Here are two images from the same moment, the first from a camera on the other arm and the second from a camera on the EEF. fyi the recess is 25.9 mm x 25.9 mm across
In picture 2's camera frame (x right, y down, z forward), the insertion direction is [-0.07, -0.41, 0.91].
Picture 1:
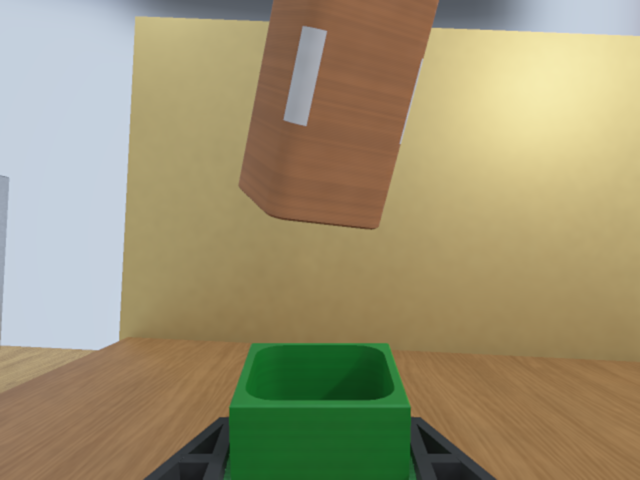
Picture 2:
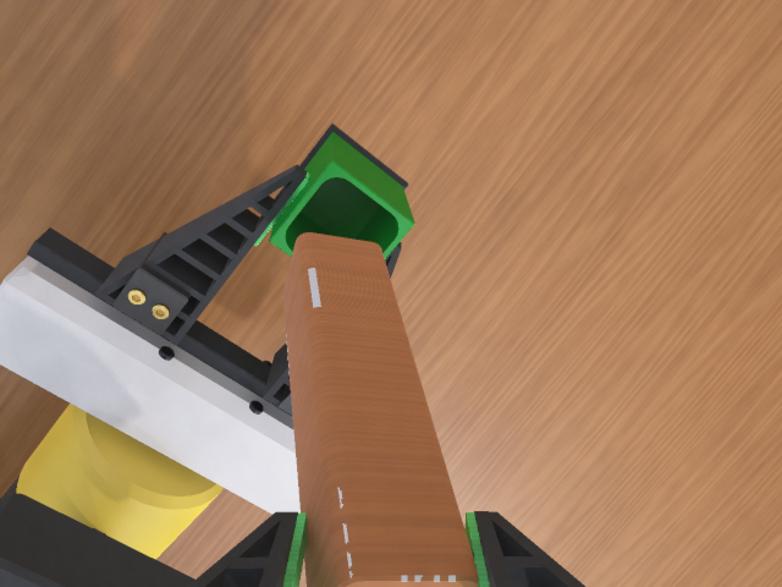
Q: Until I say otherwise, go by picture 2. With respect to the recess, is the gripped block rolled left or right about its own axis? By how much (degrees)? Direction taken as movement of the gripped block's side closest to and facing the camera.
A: 24° left
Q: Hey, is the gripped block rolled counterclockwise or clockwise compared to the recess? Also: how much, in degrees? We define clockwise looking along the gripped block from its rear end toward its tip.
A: 24° counterclockwise
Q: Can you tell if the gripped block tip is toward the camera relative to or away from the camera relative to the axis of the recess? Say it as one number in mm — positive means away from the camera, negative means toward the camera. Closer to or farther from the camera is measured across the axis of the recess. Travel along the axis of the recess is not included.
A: -0.5
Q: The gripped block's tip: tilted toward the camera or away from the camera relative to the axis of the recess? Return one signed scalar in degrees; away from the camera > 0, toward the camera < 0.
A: -13
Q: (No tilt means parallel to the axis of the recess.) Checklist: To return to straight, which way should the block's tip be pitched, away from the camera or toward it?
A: The tip should be pitched 13° away from the camera.
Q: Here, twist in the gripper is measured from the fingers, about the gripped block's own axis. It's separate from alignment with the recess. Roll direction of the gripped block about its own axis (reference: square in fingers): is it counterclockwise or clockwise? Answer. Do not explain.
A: Clockwise
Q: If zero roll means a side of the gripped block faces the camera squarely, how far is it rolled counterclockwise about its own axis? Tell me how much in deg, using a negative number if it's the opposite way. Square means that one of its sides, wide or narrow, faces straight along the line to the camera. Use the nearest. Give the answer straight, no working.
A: -22
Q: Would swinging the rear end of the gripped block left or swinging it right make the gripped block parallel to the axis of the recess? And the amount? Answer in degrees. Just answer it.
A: 6° left
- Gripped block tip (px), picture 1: (305,207)
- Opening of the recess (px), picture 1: (320,369)
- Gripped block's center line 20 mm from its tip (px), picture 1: (331,92)
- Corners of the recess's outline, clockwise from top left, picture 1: (258,345), (381,345), (399,400), (240,400)
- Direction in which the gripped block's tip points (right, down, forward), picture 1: [-0.22, 0.94, 0.27]
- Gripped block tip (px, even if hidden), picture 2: (331,272)
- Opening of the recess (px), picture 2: (342,232)
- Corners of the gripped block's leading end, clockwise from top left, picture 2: (299,231), (382,244), (360,309), (282,299)
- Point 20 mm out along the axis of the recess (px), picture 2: (342,258)
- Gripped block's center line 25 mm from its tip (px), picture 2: (344,340)
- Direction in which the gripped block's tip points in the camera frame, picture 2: [-0.17, -0.60, 0.78]
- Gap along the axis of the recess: 30.5 mm
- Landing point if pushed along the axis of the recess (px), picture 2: (332,231)
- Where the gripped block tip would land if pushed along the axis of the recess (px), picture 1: (306,372)
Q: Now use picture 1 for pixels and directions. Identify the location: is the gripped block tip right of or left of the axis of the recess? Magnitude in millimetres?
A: 2.5 mm left
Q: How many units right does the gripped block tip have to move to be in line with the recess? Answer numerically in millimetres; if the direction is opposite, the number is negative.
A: 2.5
